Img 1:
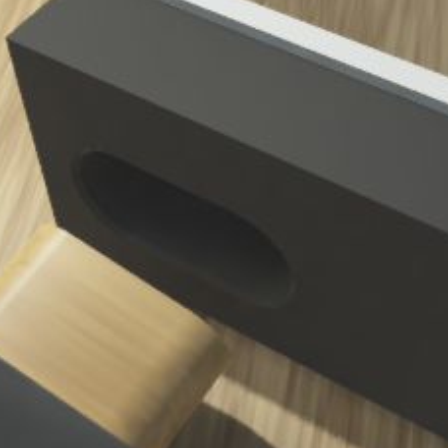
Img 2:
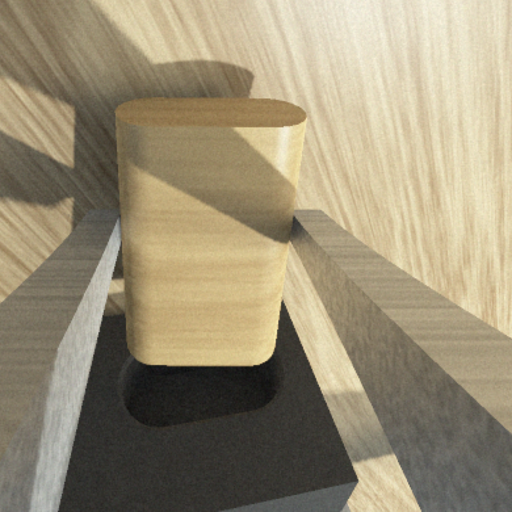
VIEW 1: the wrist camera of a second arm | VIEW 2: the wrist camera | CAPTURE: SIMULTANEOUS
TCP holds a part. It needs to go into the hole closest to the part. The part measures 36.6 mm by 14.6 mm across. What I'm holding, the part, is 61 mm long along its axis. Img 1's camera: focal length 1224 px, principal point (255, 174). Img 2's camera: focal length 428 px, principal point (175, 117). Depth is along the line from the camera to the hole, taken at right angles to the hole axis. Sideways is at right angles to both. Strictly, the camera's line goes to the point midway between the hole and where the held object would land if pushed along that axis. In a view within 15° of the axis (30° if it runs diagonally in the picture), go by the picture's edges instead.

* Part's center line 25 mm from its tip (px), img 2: (204, 258)
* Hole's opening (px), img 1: (178, 228)
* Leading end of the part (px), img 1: (133, 292)
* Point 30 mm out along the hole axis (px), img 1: (53, 366)
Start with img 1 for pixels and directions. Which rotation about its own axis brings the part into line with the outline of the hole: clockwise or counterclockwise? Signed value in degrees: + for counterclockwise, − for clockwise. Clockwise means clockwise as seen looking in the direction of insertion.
9
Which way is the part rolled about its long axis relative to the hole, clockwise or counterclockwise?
Clockwise
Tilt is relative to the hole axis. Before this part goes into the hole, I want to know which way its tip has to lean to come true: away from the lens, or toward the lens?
Away from the lens
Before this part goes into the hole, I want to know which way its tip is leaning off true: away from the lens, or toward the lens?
Toward the lens
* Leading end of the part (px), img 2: (200, 338)
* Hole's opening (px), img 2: (201, 375)
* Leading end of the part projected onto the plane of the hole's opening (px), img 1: (180, 240)
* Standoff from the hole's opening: 12.0 mm
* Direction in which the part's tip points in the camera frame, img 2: [-0.01, 0.92, 0.39]
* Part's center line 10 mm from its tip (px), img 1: (92, 343)
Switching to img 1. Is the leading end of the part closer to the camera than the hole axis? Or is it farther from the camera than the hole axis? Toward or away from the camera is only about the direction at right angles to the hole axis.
Farther
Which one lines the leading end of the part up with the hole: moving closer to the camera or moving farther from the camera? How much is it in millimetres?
2.5 mm closer
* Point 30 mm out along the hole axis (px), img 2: (205, 304)
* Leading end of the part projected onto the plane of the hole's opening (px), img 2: (199, 364)
